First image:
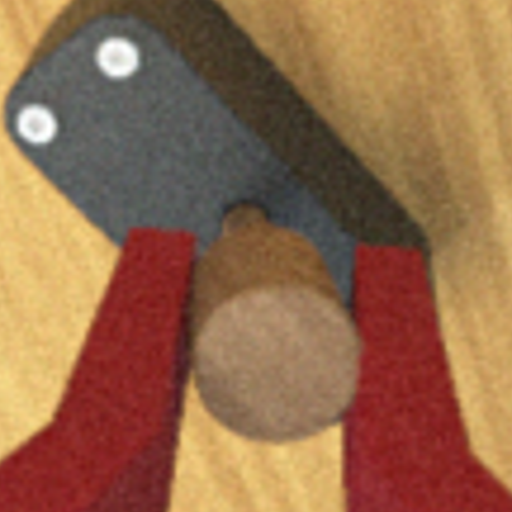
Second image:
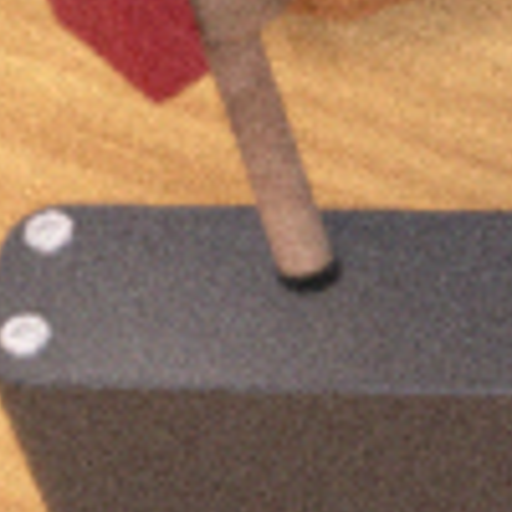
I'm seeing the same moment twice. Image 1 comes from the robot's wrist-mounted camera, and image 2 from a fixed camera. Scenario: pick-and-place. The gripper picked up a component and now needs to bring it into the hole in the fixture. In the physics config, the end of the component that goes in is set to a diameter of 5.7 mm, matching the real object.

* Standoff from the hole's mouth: 1 mm
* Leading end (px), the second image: [306, 261]

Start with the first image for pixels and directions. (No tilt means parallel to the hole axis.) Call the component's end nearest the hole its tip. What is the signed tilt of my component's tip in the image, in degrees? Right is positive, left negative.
-5°
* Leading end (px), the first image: [245, 226]
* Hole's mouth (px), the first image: [245, 224]
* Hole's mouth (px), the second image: [309, 269]
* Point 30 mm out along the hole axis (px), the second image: [248, 54]

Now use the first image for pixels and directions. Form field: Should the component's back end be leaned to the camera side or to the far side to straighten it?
The back end should be leaned 18° to the far side.

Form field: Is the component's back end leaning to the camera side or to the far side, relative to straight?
The back end leans 18° to the camera side.
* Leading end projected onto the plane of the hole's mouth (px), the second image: [308, 268]
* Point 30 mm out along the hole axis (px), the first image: [228, 372]
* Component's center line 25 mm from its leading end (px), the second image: [231, 40]
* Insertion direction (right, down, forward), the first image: [-0.03, -0.40, 0.92]

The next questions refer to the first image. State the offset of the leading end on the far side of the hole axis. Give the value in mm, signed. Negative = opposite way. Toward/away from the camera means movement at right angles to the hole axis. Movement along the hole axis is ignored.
0
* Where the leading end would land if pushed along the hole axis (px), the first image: [245, 222]
